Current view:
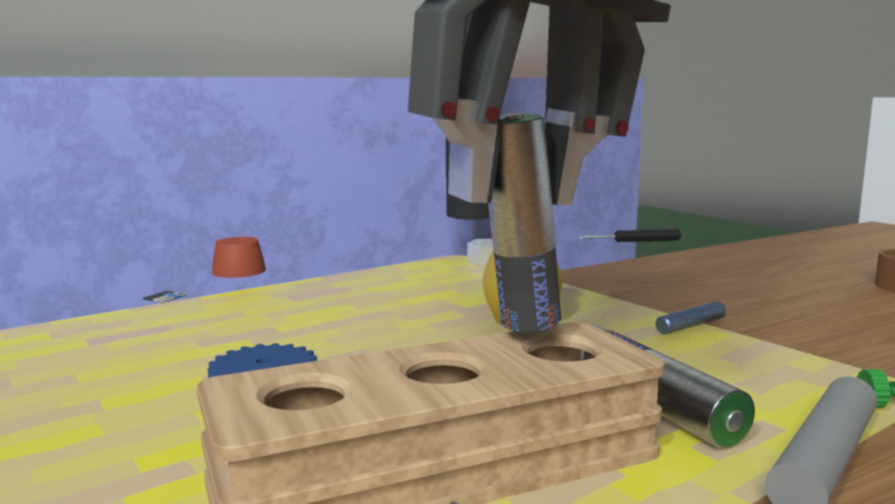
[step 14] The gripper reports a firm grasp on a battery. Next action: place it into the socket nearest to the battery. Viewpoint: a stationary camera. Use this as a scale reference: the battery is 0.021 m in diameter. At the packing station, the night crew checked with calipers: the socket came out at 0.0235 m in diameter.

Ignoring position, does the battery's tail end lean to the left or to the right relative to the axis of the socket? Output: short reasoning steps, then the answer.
Tip at [531, 320]
50 mm back along its center line: [518, 179]
If it were straight, that would be at [533, 177]
The difference has a component of 15.3 px to the left
At about 3.03 px/mm, that's 15.3 / 3.03 = 5.0 mm
Its tail end leans asin(5.0 / 50) = 6° that way, so its tip points to the right
So: Left
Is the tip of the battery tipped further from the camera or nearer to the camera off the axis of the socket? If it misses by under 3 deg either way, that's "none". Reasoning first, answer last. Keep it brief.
If it were straight, the battery would be seen about 72° from end-on
It's seen about 68° from end-on
Its tail end leans 72 - 68 = 4° nearer to the camera, so its tip points further from the camera
So: Further
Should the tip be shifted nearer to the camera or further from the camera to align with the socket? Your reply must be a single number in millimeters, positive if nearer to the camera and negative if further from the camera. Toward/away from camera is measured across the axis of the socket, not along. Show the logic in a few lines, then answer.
Tip at [531, 320], socket at [561, 347]
Gap along the axis ≈ 6.9 mm
Pushed straight in, it lands at [530, 339]
Its miss has a component of 6.5 px further from the camera
Scale that way ≈ 0.97 px/mm
Offset = 6.5 / 0.97 = 6.7 mm
So: 6.7
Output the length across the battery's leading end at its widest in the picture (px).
60
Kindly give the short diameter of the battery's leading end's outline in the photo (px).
23
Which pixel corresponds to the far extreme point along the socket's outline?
[561, 336]
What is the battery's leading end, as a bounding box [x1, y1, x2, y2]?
[501, 309, 561, 332]
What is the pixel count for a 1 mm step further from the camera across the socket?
1.0
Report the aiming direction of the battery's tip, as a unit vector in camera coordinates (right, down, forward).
[0.12, 0.95, 0.28]
